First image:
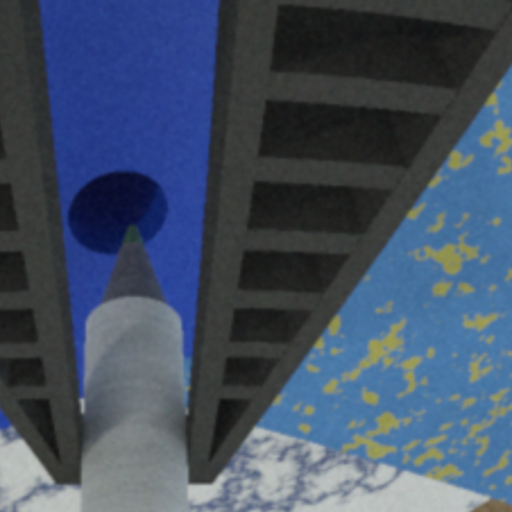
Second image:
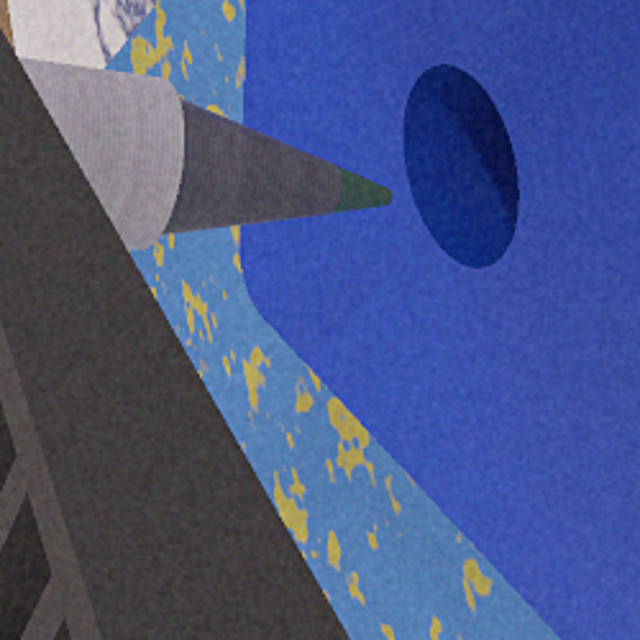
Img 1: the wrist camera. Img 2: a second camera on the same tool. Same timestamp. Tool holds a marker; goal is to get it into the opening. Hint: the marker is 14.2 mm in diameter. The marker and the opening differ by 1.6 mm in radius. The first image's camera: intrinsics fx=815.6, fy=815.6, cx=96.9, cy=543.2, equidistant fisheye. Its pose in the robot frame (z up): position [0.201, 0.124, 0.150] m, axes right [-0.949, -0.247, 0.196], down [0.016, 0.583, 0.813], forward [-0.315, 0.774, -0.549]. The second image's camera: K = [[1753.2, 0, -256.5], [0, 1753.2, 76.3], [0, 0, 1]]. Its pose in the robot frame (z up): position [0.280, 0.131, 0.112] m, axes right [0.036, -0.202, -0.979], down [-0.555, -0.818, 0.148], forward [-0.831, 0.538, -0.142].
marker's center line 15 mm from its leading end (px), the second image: (218, 173)

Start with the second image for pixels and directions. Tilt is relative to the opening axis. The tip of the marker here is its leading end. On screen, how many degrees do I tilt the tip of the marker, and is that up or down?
16.4°, up

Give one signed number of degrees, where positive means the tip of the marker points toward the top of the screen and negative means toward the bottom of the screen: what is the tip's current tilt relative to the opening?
-16.4
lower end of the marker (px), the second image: (388, 197)
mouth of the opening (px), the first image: (118, 213)
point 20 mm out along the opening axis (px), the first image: (146, 282)
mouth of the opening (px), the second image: (457, 166)
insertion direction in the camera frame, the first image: [-0.20, -0.81, 0.55]
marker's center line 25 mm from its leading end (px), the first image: (134, 348)
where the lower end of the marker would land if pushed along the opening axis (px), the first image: (123, 207)
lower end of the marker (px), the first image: (132, 228)
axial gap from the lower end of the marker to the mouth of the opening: 6.7 mm
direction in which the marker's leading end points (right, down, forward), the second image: [0.98, 0.14, 0.14]
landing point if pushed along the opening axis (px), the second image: (462, 184)
